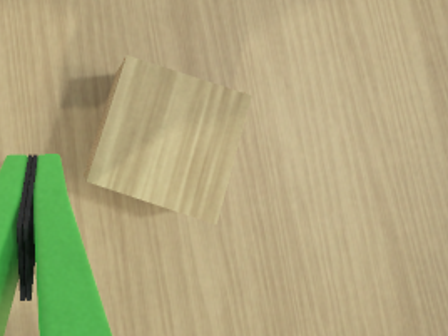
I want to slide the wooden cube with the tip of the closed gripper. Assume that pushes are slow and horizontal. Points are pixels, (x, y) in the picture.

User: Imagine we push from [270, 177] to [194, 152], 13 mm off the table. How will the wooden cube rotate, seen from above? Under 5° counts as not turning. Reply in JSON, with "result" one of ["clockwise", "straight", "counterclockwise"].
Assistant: {"result": "straight"}
